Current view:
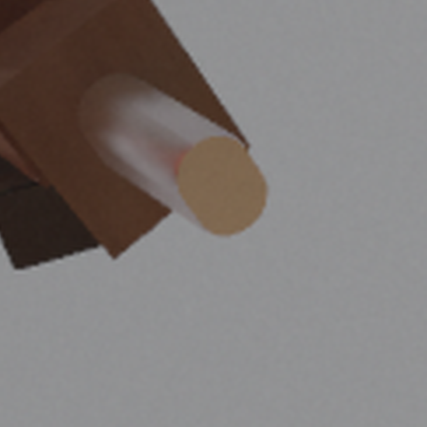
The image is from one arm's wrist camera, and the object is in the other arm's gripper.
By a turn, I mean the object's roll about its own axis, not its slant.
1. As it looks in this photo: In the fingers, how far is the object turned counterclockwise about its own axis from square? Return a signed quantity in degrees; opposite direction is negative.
14.5

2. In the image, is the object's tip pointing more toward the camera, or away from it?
toward
